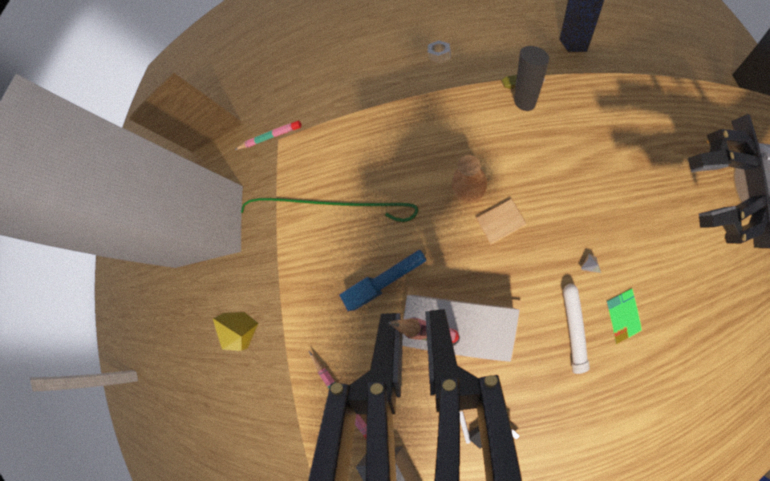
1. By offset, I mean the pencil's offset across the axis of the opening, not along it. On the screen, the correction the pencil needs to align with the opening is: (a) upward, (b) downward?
(b) downward

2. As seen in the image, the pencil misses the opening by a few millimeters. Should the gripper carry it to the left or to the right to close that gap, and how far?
To the left, 1.2 mm

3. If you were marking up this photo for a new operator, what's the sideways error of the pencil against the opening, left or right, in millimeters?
Right, 1.2 mm

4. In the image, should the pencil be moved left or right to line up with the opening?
Left

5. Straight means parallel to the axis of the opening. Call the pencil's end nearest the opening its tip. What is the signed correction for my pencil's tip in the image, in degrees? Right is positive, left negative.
-9°

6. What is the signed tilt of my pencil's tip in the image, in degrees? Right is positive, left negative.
9°

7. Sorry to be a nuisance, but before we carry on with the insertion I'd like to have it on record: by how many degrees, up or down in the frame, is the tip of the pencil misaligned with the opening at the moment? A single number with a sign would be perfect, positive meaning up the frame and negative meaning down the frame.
-11°

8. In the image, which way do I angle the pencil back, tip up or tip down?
Tip up

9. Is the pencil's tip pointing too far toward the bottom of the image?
Yes
